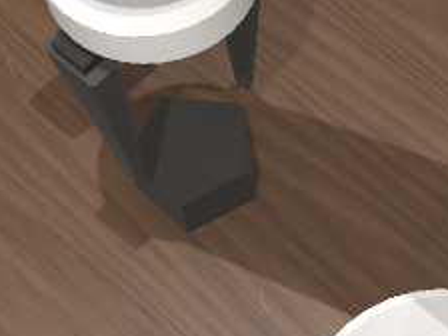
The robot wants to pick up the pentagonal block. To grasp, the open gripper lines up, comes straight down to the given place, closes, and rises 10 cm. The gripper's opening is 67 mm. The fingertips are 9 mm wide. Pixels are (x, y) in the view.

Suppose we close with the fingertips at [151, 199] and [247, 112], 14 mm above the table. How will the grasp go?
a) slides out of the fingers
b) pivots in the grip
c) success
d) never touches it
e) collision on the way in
c
